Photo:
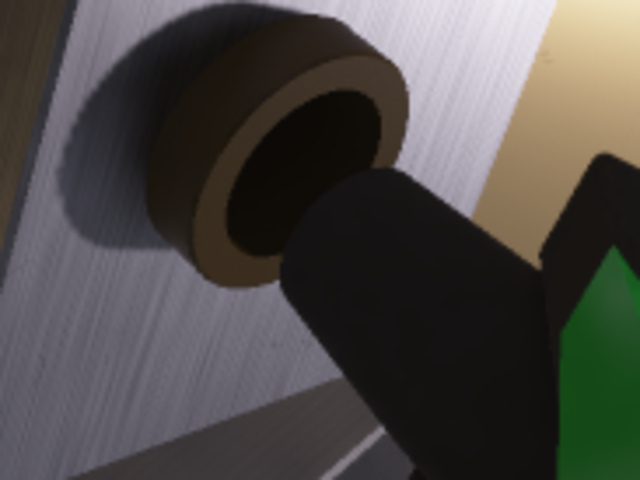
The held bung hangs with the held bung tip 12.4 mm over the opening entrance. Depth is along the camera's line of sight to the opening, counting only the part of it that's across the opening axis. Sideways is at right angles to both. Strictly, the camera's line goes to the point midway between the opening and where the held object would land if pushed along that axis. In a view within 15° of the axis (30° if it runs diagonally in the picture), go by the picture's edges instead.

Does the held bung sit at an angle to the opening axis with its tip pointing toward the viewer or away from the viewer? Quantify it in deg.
6 degrees away

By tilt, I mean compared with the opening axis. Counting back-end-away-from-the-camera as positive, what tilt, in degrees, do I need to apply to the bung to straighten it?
6 degrees

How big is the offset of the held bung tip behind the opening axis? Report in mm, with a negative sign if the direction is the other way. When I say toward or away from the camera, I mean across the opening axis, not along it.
-6
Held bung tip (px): (351, 240)
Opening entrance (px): (306, 174)
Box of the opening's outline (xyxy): [225, 89, 381, 256]
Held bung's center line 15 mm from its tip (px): (455, 341)
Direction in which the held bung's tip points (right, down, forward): [-0.62, -0.46, 0.64]
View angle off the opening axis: 57 degrees
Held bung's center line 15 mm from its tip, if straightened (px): (466, 343)
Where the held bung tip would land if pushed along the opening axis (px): (266, 164)
